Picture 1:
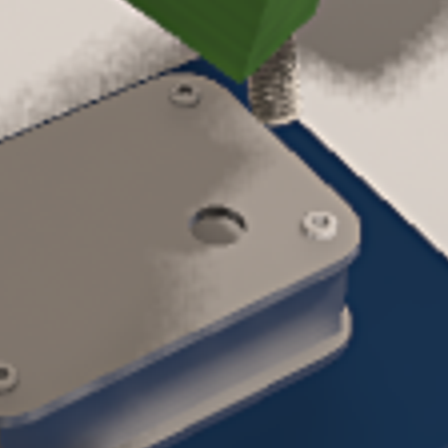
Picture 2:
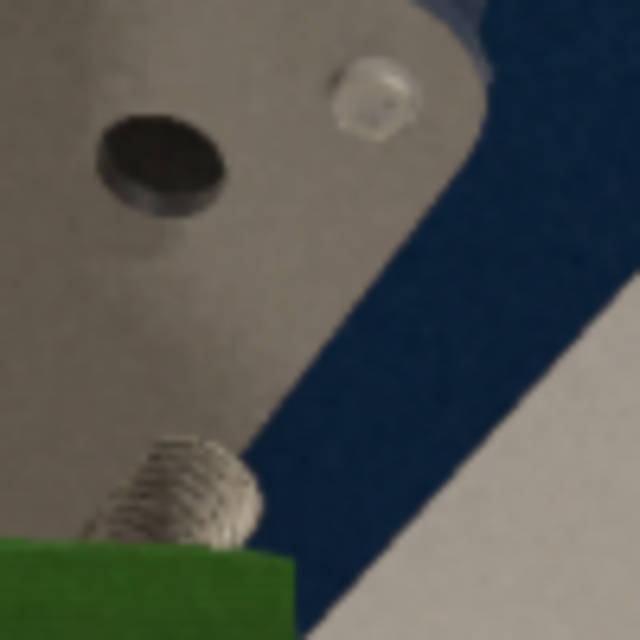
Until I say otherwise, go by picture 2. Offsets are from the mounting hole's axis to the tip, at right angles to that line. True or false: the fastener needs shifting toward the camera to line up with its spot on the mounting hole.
False
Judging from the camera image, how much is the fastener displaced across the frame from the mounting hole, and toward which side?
6.6 mm toward the right
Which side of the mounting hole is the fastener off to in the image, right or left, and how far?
Right, 6.6 mm
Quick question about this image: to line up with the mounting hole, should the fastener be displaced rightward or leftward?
It should be displaced leftward.
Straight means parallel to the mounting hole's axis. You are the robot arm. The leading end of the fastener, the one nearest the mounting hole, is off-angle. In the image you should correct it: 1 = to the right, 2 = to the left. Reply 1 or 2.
2
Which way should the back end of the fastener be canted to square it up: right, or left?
It should be canted right.
